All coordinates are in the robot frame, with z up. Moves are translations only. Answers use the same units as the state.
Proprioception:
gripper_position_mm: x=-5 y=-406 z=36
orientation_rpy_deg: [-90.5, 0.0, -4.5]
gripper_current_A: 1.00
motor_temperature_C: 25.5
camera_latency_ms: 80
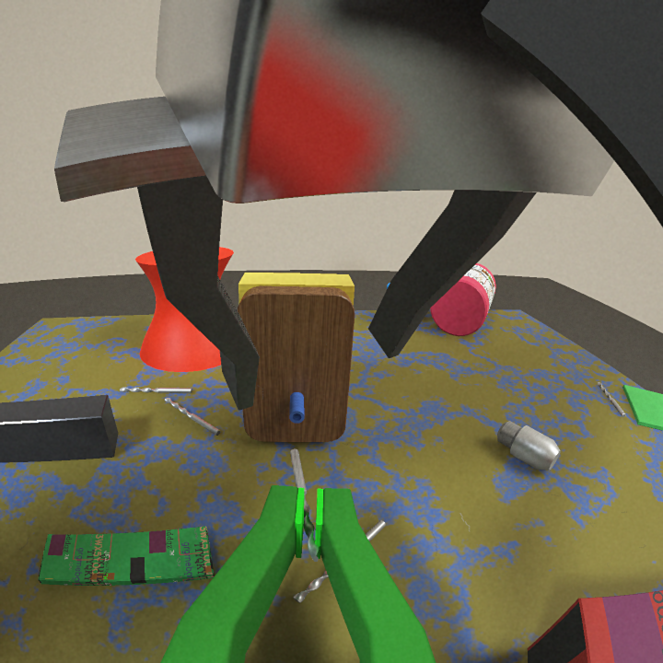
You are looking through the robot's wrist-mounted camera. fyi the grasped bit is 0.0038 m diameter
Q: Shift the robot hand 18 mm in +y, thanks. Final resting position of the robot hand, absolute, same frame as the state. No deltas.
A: x=-5 y=-388 z=36
